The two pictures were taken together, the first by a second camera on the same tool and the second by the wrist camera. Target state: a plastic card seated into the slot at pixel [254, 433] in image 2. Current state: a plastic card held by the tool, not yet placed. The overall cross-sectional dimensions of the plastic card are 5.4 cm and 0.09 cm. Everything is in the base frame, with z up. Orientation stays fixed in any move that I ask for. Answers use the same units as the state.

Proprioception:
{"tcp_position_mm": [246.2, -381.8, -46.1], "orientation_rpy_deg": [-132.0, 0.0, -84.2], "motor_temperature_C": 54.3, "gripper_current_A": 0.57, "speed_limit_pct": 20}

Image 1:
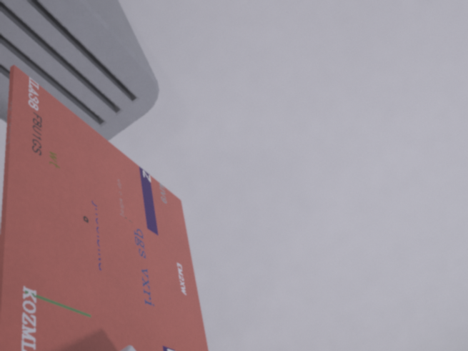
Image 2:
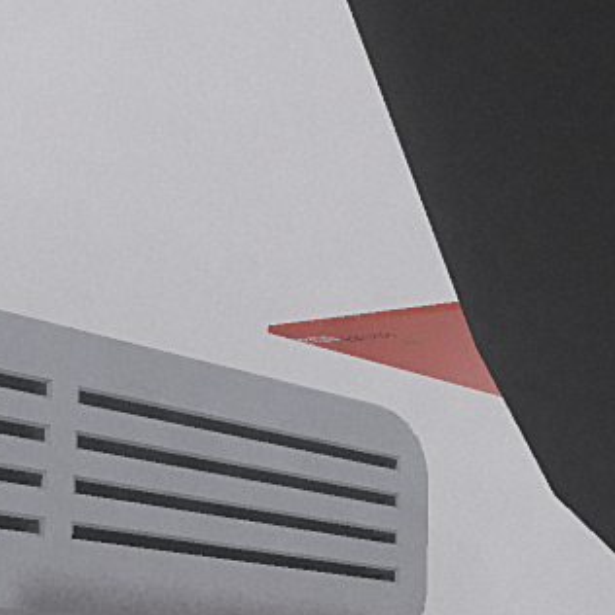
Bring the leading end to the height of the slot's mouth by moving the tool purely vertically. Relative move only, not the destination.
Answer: [0.0, 0.0, -42.1]
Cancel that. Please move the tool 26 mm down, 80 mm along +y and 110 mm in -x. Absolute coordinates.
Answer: [136.2, -301.8, -72.1]
